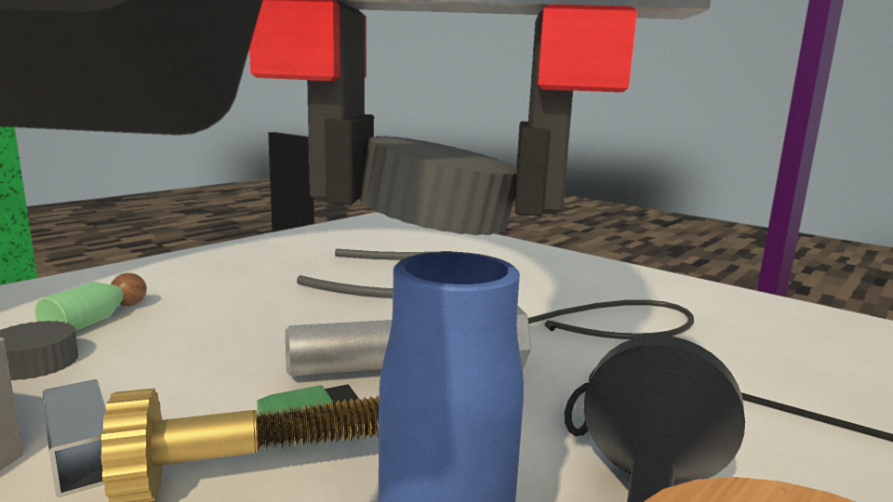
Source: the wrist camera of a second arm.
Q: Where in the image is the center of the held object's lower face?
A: [433, 210]
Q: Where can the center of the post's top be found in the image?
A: [456, 267]
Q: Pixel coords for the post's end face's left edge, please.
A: [396, 265]
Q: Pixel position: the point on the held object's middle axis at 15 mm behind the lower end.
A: [445, 154]
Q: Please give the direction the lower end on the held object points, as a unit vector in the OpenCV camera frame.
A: [-0.21, 0.94, 0.28]
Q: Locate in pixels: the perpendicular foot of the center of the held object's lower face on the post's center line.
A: [458, 214]
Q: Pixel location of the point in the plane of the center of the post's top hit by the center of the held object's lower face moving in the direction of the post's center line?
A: [432, 263]
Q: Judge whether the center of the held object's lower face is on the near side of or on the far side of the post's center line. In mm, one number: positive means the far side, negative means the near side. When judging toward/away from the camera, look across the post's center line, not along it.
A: 3
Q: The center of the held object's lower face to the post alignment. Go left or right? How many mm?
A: right, 6 mm
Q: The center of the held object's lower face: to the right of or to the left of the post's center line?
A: left
